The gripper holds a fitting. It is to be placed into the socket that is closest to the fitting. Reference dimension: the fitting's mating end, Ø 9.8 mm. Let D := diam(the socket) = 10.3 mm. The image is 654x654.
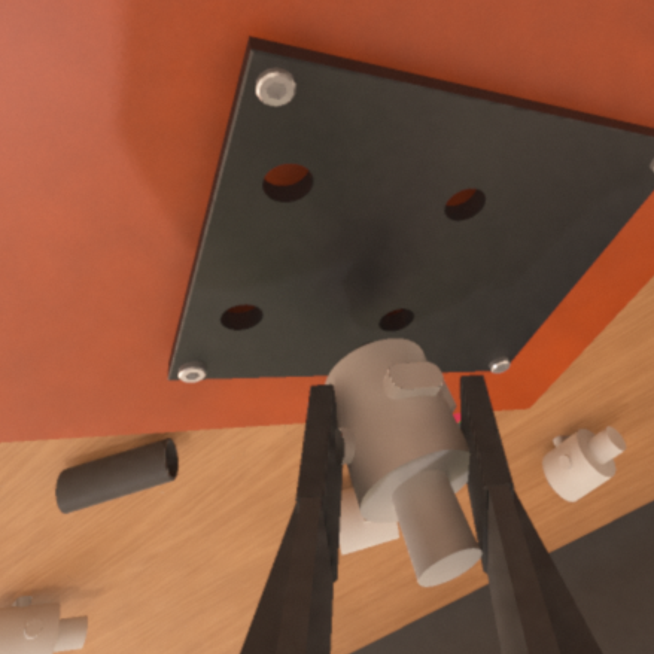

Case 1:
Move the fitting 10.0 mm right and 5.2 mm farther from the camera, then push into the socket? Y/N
No. Swing the fitting's rear end 6° left and 4° farther from the camera, pivoting on its tip. Then make that move, and guide it straight in.
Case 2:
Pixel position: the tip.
(366, 352)
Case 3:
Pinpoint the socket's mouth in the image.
(396, 320)
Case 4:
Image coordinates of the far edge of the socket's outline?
(399, 330)
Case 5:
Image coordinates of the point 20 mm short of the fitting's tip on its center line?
(394, 423)
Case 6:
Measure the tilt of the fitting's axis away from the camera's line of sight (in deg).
56
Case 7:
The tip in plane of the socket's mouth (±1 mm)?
No
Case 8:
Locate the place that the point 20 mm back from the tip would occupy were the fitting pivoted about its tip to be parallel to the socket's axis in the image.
(387, 429)
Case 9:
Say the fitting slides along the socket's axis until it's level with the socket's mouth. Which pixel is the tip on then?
(358, 321)
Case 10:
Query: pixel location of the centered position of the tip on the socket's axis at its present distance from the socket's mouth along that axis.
(406, 350)
